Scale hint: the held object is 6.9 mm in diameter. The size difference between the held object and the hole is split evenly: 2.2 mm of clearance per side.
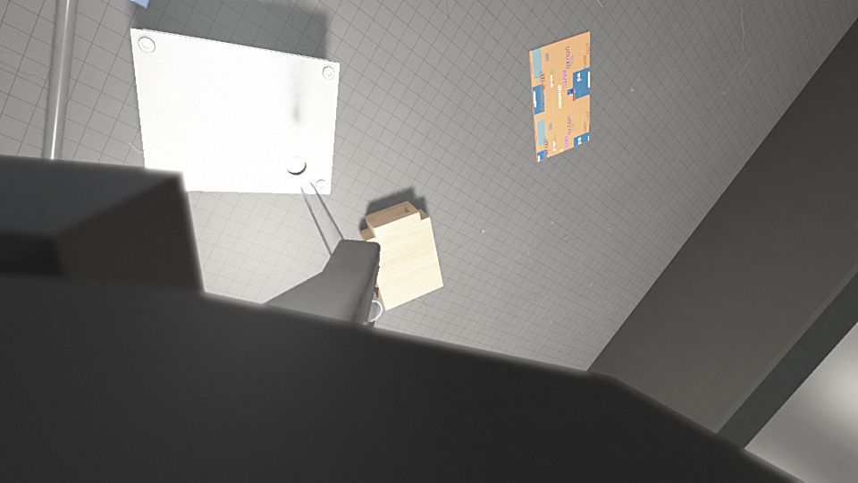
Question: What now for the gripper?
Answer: It's lined up and straight, so push it straight in.
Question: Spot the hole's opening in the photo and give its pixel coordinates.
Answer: (296,165)
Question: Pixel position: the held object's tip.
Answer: (307,188)
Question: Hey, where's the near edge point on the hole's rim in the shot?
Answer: (291,156)
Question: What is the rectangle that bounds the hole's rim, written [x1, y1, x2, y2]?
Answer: [285, 155, 306, 175]
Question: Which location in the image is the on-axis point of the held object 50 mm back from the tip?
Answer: (329,231)
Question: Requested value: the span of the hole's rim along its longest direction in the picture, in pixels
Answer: 21 px
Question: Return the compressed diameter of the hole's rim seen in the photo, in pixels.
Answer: 20 px
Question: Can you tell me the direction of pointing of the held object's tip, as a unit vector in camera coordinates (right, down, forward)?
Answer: [-0.40, -0.42, 0.81]
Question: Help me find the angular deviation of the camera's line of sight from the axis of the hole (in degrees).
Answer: 17 degrees
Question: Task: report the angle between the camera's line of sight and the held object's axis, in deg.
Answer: 20 degrees
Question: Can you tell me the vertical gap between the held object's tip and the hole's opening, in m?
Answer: 0.0389 m
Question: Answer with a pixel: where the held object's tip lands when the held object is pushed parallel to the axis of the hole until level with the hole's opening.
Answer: (296,165)
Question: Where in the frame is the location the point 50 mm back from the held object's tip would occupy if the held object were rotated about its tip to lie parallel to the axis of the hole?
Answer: (329,231)
